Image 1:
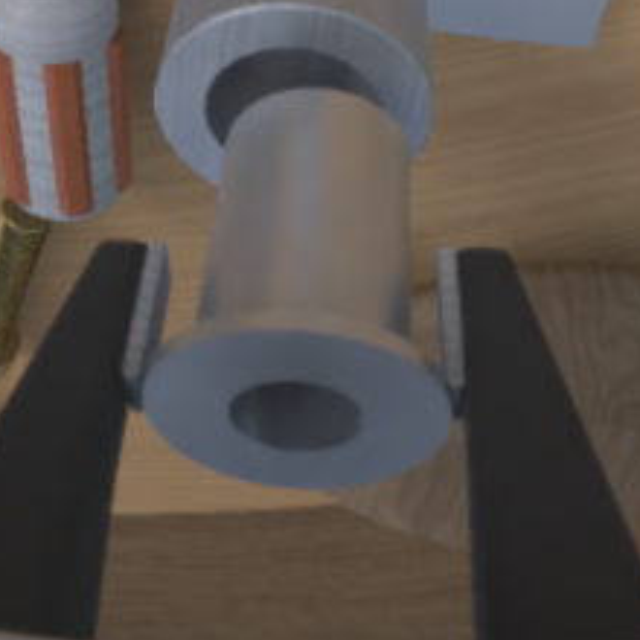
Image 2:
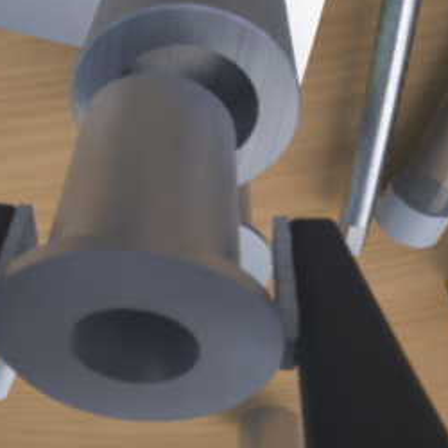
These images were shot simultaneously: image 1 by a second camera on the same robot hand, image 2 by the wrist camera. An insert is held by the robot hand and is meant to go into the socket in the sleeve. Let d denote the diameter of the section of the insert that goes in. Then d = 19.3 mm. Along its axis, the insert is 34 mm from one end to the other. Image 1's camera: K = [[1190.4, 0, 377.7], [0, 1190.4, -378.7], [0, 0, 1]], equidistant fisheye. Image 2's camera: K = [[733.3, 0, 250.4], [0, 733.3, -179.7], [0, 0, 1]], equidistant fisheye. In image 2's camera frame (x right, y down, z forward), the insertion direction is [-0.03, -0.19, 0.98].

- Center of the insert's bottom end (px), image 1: (317, 155)
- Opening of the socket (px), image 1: (293, 115)
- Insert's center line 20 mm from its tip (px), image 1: (305, 299)
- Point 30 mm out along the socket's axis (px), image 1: (274, 327)
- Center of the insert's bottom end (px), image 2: (157, 137)
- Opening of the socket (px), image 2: (184, 108)
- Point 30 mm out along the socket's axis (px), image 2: (168, 270)
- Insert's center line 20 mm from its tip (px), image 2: (144, 247)
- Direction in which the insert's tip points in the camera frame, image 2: [-0.04, -0.19, 0.98]
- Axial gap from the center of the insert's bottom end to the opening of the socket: 6.6 mm
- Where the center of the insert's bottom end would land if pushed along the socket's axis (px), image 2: (162, 109)
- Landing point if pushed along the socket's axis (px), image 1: (320, 114)
